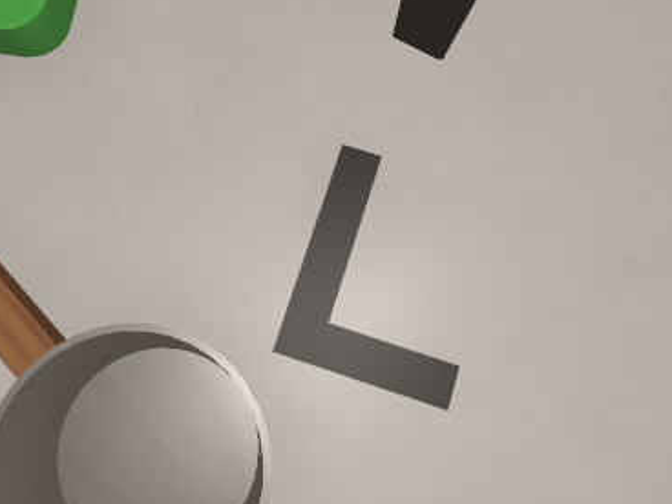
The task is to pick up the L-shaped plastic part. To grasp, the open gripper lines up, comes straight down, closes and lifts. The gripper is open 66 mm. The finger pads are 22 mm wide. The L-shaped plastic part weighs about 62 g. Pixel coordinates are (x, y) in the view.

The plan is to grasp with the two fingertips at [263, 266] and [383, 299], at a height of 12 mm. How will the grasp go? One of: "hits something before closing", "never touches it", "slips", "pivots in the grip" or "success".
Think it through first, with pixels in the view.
Way in: clear.
The fingers overlap it by 4 mm from their tips.
Width at the pads: 23 mm
Once gripped, the pads press on it head-on.
Weight: about 62 g
Center of mass: [349, 293], 17 mm horizontally from the middle of where it's gripped
The pads can hold that.
Answer: success
